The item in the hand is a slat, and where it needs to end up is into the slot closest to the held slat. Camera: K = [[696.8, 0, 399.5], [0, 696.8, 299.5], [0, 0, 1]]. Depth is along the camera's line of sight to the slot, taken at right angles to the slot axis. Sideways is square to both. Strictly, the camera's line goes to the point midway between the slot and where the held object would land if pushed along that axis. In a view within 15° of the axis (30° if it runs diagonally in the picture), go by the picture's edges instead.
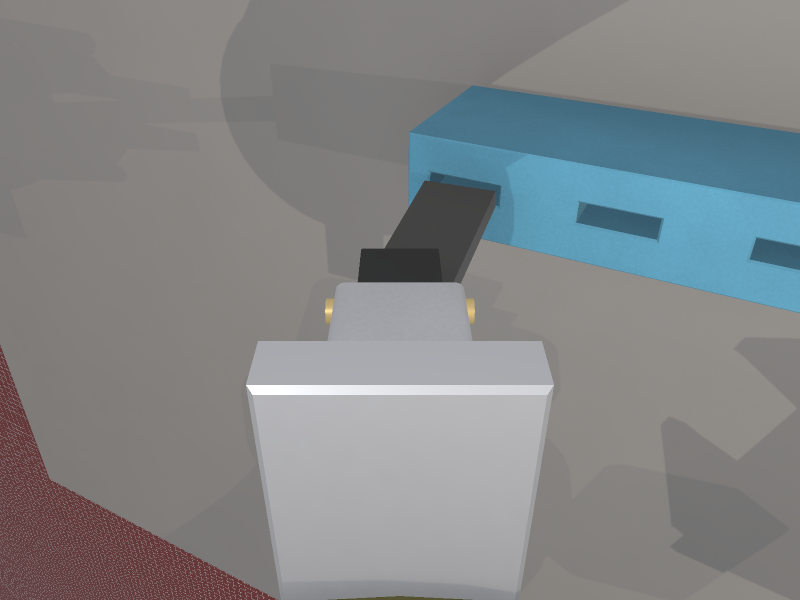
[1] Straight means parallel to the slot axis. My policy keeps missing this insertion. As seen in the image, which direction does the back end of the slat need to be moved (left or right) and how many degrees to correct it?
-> Left, 11.0 degrees
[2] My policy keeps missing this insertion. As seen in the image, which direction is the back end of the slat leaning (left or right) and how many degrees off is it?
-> Right, 11.0 degrees
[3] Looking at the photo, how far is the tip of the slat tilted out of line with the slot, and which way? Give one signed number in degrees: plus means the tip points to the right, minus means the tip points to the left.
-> -11.0°
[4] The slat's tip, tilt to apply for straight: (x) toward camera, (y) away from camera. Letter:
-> y
